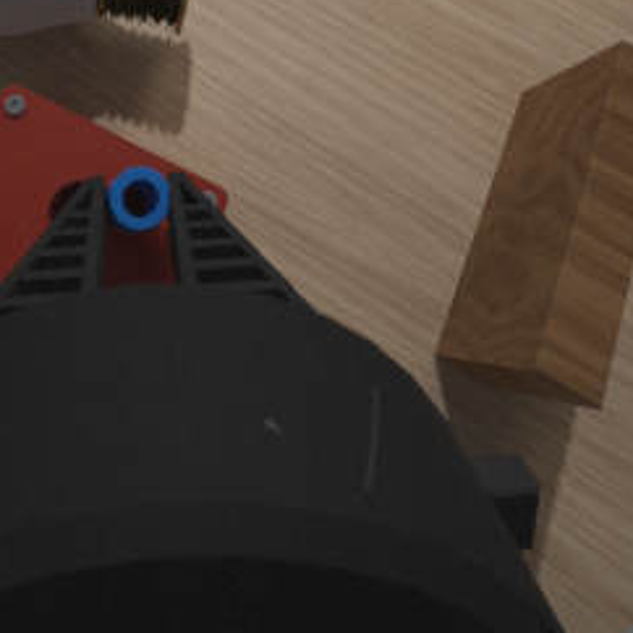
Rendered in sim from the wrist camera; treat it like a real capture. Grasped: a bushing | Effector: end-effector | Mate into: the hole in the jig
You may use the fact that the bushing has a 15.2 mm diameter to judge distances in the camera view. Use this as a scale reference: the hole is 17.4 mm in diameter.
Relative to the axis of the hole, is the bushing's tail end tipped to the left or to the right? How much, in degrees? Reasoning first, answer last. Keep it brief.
Leading end at [131, 203]
10 mm back along its center line: [135, 201]
If it were straight, that would be at [130, 201]
The difference has a component of 5.0 px to the right
At about 3.92 px/mm, that's 5.0 / 3.92 = 1.3 mm
Its tail end leans asin(1.3 / 10) = 7° that way, so its leading end points to the left
=> Right, 7°
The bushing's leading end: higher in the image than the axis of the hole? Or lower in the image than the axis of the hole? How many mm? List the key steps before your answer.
Leading end at [131, 203], hole at [80, 213]
Gap along the axis ≈ 2.0 mm
Pushed straight in, it lands at [131, 204]
Its miss has a component of 9.0 px toward the top of the picture
Scale that way ≈ 3.85 px/mm
Offset = 9.0 / 3.85 = 2.3 mm
=> Higher, 2.3 mm
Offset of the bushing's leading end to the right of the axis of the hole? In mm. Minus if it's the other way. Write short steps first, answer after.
Leading end at [131, 203], hole at [80, 213]
Gap along the axis ≈ 2.0 mm
Pushed straight in, it lands at [131, 204]
Its miss has a component of 50.4 px to the right
Scale that way ≈ 3.7 px/mm
Offset = 50.4 / 3.7 = 13.6 mm
=> 13.6
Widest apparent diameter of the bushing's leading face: 58 px
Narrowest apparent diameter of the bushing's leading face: 55 px
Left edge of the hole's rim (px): [48, 213]
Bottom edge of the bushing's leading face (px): [130, 233]
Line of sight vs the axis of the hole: 5°
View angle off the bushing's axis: 8°
